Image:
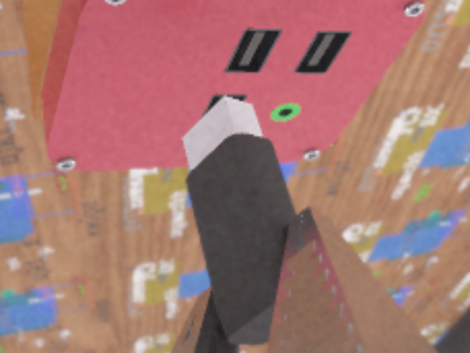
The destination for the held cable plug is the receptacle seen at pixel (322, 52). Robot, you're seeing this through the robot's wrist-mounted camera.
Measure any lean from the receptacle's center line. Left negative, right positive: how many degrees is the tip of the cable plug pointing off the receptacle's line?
-2°

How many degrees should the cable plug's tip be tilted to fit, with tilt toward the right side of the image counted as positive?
2°

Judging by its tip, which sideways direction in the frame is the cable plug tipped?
Left

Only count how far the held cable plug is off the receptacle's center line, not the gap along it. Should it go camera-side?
No.

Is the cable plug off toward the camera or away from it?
toward

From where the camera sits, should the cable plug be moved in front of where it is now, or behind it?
behind

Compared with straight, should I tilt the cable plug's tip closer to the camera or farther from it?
Closer to the camera.

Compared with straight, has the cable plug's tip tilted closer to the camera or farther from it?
Farther from the camera.

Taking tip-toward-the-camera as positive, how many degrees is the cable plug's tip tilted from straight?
-4 degrees

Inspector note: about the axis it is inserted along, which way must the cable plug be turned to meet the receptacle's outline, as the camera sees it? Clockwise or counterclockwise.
counterclockwise

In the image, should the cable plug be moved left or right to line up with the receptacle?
Right

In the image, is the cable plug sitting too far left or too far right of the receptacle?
Left

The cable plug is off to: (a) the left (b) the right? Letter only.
a
